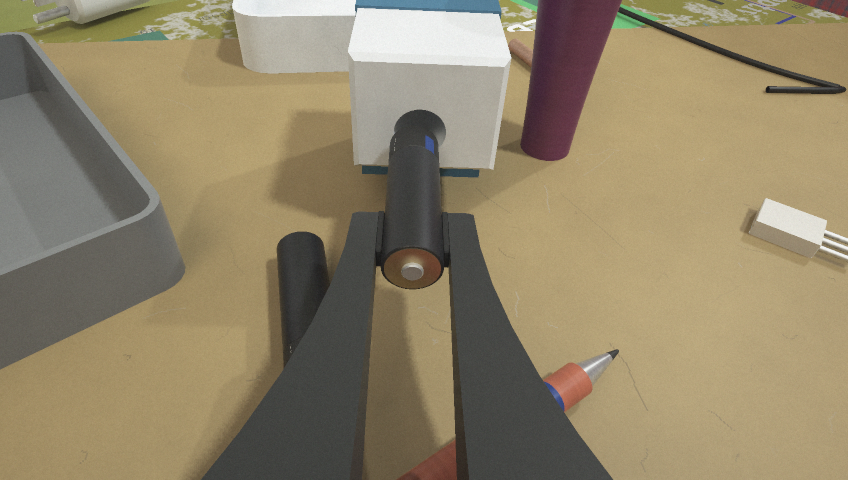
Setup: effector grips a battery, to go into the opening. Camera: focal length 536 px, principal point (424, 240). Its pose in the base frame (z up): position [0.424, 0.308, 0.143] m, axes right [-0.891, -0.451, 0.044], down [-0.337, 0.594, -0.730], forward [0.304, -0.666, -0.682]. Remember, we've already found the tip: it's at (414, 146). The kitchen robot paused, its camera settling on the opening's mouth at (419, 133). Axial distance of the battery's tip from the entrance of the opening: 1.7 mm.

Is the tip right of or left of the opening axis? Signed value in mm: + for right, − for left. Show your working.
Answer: Tip at (414, 146), opening at (419, 133)
Gap along the axis ≈ 1.7 mm
Pushed straight in, it lands at (414, 142)
Its miss has a component of 5.6 px left
Scale that way ≈ 3.41 px/mm
Offset = 5.6 / 3.41 = 1.6 mm
=> -1.6
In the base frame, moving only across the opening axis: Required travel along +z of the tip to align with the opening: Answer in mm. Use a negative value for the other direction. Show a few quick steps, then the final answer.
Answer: Move right ≈ 1.7 mm, along [-0.89, -0.46, 0.03]
Move farther from the camera ≈ -3.4 mm, along [-0.03, -0.01, -1.00]
z: 1.7 × 0.03 + -3.4 × -1.0 = 3.5 mm
=> +3.5
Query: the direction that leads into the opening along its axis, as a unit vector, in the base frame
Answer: [0.46, -0.89, 0.00]
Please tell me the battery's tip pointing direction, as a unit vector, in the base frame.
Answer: [0.46, -0.89, 0.00]
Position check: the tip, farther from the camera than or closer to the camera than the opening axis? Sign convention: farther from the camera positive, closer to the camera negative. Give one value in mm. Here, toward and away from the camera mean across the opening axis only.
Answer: +3.4
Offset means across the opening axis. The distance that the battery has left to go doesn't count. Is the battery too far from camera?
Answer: Yes
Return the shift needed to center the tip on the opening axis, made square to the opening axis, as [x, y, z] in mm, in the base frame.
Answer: [-1.4, -0.7, 3.4]
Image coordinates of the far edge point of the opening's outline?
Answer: (419, 154)
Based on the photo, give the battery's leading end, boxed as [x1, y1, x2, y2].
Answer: [389, 125, 438, 166]
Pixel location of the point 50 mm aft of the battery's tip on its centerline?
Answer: (412, 269)
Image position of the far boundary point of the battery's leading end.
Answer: (414, 166)
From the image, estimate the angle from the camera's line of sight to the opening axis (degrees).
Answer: 32 degrees
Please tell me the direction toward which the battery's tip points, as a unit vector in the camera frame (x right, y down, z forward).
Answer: [-0.01, -0.68, 0.73]
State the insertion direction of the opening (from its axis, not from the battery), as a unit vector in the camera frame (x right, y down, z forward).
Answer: [-0.01, -0.68, 0.73]
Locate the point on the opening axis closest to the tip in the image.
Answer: (419, 136)
